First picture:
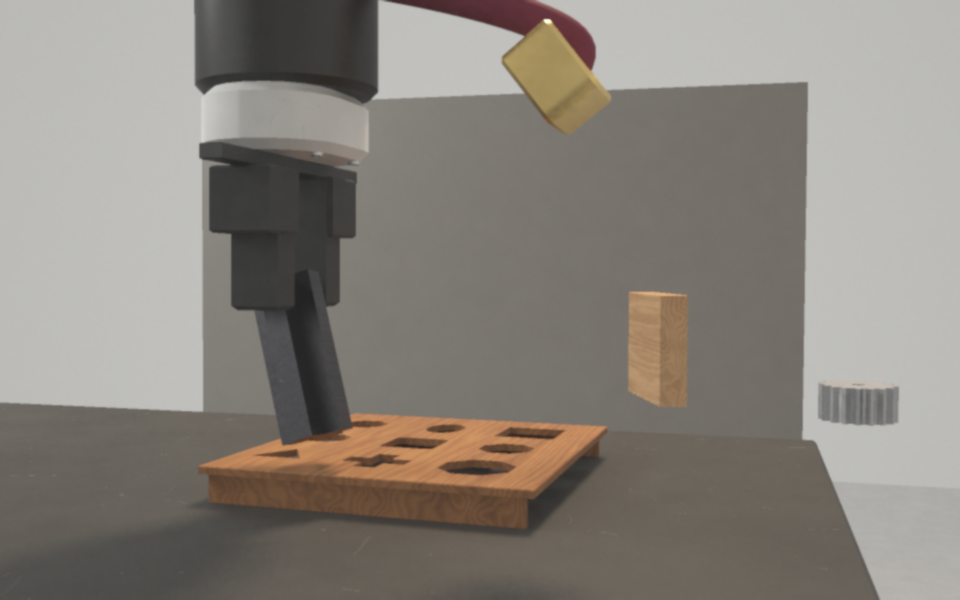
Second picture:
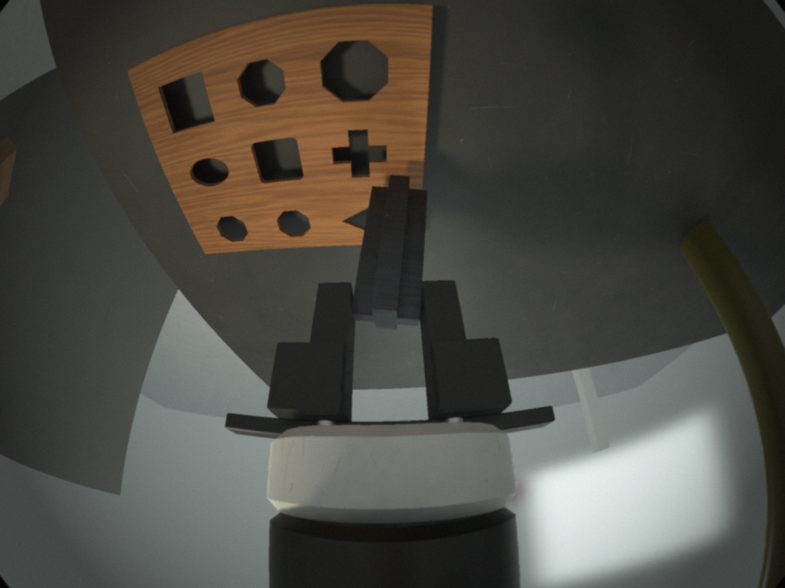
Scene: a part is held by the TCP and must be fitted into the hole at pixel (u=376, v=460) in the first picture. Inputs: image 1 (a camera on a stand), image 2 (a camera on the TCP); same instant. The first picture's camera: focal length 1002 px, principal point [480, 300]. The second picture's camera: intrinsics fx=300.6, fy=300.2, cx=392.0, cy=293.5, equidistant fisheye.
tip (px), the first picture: [317, 436]
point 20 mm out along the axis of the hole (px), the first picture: [377, 412]
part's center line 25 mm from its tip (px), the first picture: [304, 376]
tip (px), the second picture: [399, 193]
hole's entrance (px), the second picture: [359, 154]
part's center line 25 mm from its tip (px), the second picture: [394, 234]
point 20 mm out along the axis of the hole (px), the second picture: [356, 173]
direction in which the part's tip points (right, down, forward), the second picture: [0.10, -0.93, 0.36]
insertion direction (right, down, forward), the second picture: [-0.03, -0.79, 0.62]
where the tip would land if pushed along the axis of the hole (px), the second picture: [398, 181]
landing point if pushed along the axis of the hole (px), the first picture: [317, 467]

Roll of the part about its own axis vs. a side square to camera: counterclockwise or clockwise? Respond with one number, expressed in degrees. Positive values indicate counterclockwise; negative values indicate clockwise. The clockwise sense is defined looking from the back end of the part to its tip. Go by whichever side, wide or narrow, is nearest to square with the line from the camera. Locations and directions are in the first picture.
-27

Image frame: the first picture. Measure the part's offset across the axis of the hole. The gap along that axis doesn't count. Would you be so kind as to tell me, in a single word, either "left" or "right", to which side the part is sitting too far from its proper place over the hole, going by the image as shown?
left

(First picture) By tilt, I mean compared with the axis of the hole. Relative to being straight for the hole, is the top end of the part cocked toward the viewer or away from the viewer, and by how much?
Away from the viewer, 14°

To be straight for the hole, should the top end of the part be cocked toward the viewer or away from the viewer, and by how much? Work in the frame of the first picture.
Toward the viewer, 14°

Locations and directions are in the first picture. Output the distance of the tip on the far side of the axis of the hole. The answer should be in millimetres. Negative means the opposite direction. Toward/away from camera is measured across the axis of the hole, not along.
-11.0

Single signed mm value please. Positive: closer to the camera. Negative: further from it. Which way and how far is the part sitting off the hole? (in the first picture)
11.0

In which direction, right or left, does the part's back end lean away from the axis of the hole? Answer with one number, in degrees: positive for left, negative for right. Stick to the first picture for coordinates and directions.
12

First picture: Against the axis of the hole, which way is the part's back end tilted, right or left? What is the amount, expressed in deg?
12 degrees left

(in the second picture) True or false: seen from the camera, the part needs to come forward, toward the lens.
True

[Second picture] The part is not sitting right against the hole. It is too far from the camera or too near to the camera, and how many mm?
Too far from the camera, by 16.4 mm.
